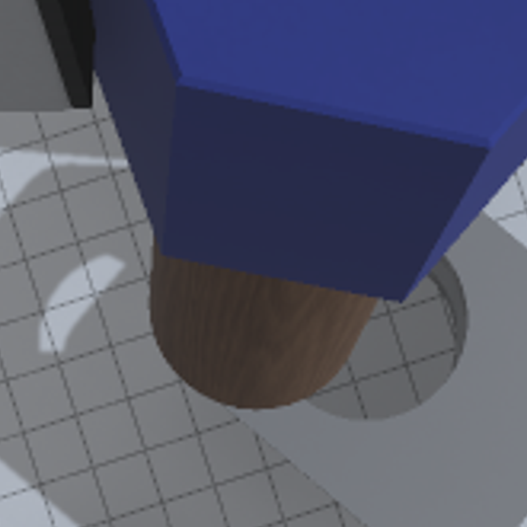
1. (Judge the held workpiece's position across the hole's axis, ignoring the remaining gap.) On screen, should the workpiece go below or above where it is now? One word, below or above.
above
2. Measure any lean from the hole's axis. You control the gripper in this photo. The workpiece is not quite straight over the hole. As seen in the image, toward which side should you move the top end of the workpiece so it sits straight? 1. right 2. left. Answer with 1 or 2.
2
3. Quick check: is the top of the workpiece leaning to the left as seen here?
No.
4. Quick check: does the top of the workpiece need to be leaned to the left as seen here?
Yes.
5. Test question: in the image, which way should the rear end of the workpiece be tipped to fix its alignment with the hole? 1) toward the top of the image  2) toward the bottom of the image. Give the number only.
2
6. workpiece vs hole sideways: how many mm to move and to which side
15 mm, right
